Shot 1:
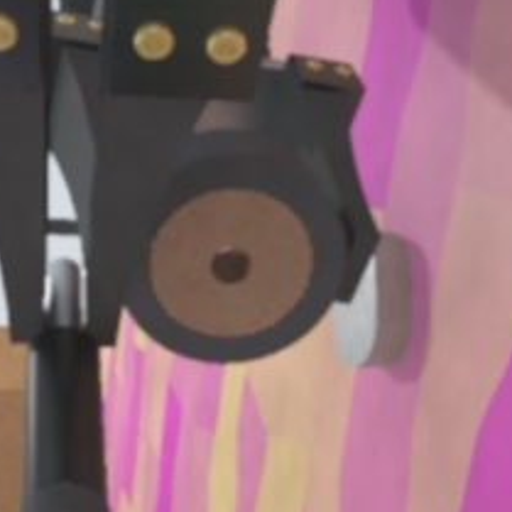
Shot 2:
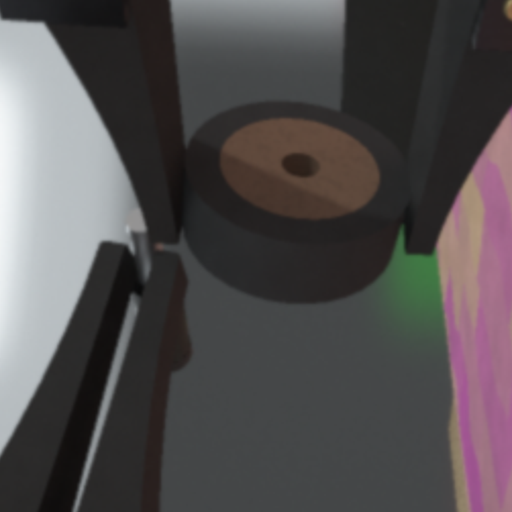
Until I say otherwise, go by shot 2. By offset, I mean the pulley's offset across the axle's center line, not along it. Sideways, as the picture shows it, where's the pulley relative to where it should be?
Too far right
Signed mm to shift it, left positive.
32.5 mm
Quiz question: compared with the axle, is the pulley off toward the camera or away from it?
Toward it
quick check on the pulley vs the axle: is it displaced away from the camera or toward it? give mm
toward the camera, 9.3 mm
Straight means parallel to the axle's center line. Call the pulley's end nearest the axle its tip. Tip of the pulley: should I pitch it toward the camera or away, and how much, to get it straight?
Away, 9°
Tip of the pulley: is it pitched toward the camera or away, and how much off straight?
Toward, 9°
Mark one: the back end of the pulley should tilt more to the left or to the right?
left
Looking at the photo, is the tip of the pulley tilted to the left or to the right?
To the left.
